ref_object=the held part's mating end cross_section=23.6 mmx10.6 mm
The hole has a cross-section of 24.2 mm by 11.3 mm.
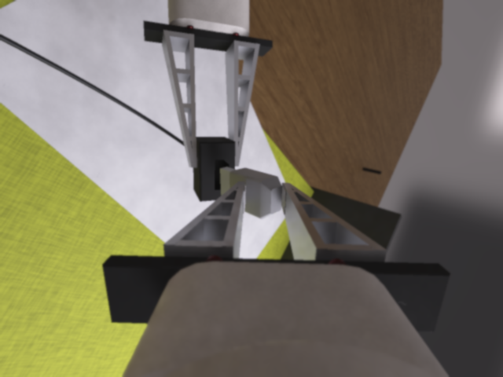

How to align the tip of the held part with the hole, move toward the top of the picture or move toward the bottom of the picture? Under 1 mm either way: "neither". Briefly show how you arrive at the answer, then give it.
Tip at (226, 182), hole at (221, 174)
Gap along the axis ≈ 12.7 mm
Pushed straight in, it lands at (221, 178)
Its miss has a component of 3.2 px toward the bottom of the picture
Scale that way ≈ 1.23 px/mm
Offset = 3.2 / 1.23 = 2.6 mm
Answer: up
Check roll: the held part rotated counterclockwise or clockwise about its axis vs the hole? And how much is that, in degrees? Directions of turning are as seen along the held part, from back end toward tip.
counterclockwise, 3 degrees
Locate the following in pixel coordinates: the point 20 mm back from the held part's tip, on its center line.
(244, 188)
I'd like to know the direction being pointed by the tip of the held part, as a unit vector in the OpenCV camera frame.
[-0.70, -0.24, 0.68]
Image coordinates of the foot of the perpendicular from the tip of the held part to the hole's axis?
(226, 179)
